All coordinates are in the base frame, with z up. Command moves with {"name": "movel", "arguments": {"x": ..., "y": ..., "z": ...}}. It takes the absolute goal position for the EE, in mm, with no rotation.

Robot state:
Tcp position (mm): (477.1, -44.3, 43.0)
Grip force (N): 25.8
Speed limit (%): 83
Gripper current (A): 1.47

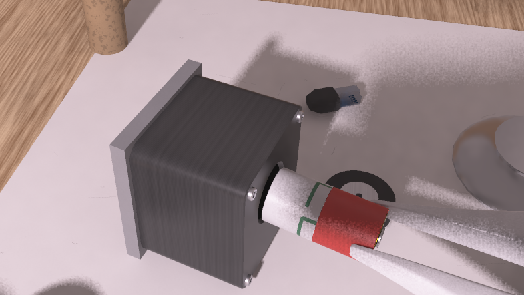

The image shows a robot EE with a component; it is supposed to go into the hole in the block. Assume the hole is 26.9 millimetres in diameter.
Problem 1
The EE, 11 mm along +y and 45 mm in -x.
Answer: {"name": "movel", "arguments": {"x": 432.1, "y": -33.3, "z": 43.0}}
